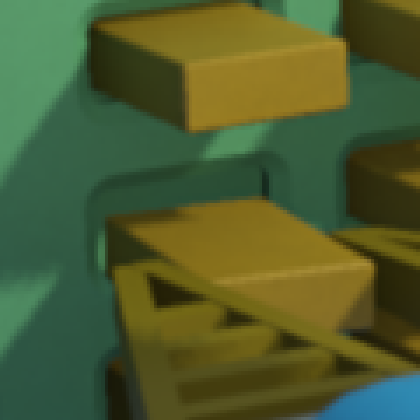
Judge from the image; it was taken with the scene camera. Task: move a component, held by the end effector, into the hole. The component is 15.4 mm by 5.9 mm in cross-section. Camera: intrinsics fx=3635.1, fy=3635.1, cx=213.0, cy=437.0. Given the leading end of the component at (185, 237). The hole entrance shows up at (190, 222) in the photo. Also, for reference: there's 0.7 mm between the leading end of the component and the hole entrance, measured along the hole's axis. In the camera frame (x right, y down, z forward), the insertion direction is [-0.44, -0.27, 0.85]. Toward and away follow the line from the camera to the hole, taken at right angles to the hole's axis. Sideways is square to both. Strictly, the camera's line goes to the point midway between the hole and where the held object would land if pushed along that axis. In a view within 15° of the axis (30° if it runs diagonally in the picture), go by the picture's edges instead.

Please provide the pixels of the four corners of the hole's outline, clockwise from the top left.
(100, 195), (275, 166), (278, 249), (105, 279)
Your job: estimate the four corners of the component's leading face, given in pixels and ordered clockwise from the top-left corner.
(102, 215), (264, 196), (265, 260), (104, 280)
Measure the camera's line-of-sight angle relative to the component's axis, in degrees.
26°
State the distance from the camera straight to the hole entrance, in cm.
32.4 cm
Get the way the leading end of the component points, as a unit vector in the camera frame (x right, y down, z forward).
[-0.37, -0.29, 0.88]
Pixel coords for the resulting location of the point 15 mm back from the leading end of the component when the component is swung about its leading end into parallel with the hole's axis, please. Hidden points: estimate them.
(261, 277)
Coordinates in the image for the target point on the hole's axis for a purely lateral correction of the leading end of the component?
(194, 224)
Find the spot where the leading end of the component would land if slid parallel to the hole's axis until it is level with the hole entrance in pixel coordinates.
(181, 236)
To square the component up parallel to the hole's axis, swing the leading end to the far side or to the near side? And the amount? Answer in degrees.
near side, 4°
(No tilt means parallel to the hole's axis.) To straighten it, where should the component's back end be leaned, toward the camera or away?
It should be leaned away from the camera.
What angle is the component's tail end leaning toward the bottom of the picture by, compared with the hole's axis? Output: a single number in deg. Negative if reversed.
2
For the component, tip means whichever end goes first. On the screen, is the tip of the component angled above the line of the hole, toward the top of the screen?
Yes
